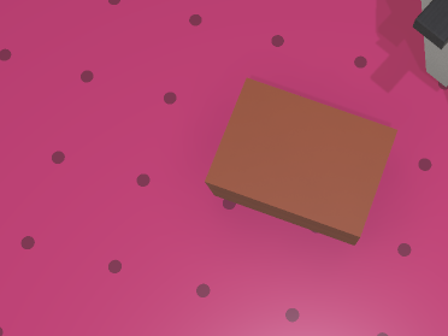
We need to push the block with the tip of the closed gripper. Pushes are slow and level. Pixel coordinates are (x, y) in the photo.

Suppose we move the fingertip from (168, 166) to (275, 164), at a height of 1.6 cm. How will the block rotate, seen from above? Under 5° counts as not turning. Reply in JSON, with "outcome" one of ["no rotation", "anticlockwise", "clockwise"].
{"outcome": "no rotation"}
